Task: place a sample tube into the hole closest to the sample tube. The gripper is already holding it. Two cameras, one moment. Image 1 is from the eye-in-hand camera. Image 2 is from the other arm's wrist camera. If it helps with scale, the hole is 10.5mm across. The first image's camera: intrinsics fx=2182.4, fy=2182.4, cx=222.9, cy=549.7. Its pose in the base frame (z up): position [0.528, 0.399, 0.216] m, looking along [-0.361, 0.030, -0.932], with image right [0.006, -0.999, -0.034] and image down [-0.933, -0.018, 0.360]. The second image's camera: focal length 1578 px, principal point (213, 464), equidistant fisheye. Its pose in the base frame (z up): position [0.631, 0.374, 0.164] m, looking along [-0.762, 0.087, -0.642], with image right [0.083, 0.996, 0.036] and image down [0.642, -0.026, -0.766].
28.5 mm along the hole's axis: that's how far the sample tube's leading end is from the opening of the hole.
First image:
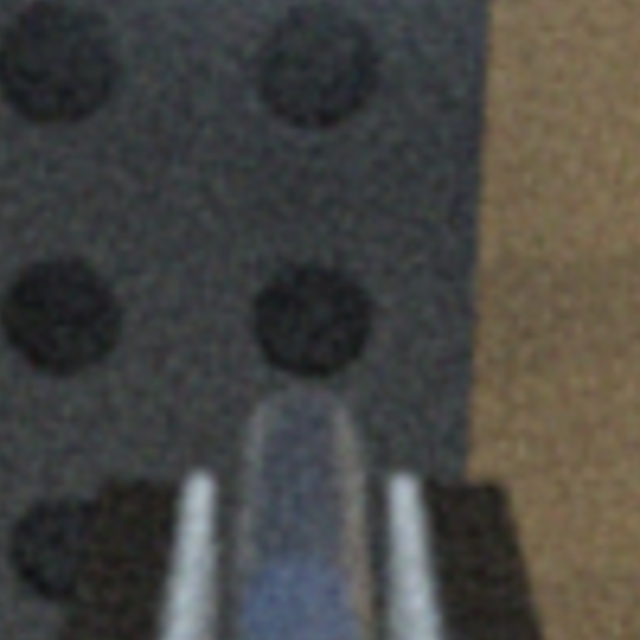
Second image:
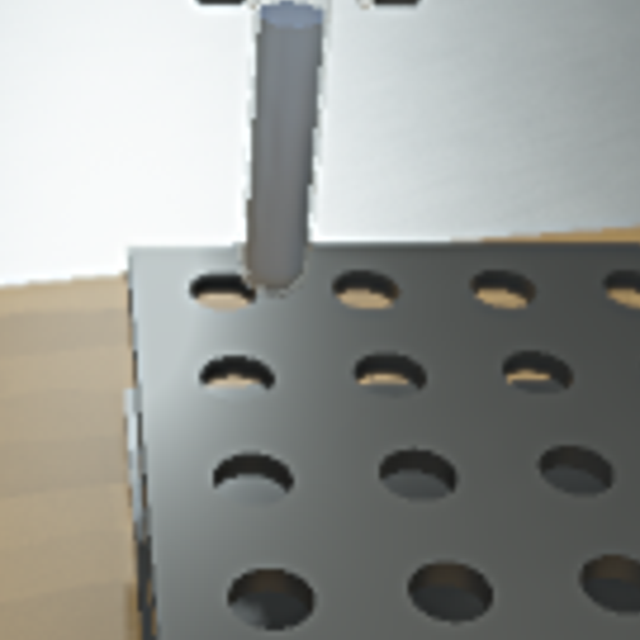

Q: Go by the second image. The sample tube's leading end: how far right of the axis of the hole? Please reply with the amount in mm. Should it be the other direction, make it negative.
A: 1

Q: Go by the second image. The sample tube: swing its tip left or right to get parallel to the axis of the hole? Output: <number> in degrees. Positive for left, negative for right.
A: 0
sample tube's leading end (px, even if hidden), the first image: (301, 428)
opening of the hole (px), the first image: (312, 321)
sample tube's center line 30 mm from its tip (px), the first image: (300, 578)
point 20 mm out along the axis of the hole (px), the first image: (312, 388)
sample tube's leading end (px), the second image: (272, 291)
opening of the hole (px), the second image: (253, 479)
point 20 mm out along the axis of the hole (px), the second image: (261, 353)
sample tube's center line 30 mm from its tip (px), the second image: (288, 61)
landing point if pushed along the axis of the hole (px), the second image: (259, 476)
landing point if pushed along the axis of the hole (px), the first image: (301, 327)
